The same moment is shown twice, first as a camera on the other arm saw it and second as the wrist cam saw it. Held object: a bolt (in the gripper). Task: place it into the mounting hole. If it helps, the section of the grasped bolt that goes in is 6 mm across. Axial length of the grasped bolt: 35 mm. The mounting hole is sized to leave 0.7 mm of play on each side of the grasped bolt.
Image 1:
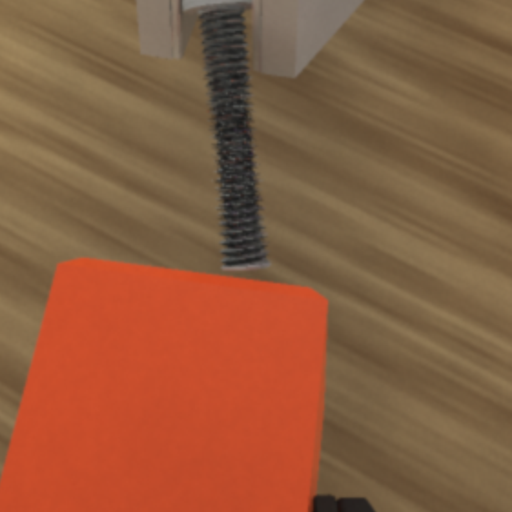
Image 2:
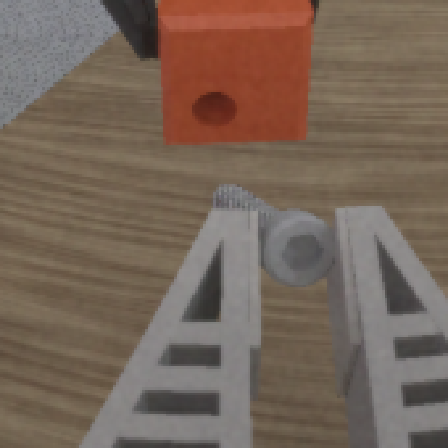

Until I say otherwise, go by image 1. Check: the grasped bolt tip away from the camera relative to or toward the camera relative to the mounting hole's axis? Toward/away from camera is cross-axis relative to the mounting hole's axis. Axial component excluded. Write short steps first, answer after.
Image 1: tip at [246, 268], mounting hole at [241, 345]
Image 2: tip at [229, 200], mounting hole at [214, 110]
Let g be the gap along the axis, d the offset away from image 1's camera, and s the offset to the right in image 1
s ≈ -0.7 mm
In image 1 it looks 8.6 mm out along the axis: 0.93 g - 0.36 d = 8.6
In image 2 it looks 15.2 mm out along the axis: 0.59 g + 0.81 d + 0.04 s = 15.2
Solving: g = 12.9 mm, d = 9.4 mm
So: Away
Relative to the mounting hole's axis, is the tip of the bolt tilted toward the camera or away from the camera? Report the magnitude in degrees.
Away, 30°
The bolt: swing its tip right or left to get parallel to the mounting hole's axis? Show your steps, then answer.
Tip at [246, 268]
30 mm back along its center line: [221, 15]
If it were straight, that would be at [276, 61]
The difference has a component of 57.8 px left
At about 7.84 px/mm, that's 57.8 / 7.84 = 7.4 mm
Its rear end leans asin(7.4 / 30) = 14° that way, so its tip points right
So: Left
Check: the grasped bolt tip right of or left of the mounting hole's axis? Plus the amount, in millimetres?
Left, 0.7 mm
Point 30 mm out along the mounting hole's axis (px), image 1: [276, 103]
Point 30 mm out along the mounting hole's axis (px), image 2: [224, 234]
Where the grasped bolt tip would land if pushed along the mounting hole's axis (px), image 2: [224, 152]
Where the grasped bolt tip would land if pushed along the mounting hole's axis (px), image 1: [230, 376]
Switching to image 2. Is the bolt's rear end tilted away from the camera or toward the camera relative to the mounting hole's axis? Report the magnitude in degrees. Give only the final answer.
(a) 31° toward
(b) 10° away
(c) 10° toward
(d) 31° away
a
